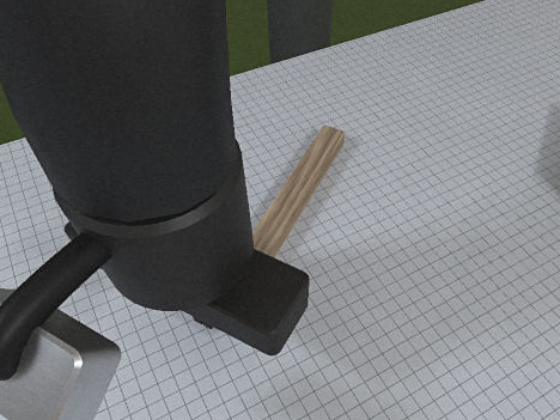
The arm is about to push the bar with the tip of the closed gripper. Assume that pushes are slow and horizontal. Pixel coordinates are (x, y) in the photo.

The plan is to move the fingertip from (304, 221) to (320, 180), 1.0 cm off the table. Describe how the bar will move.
It slides along with almost no turn.
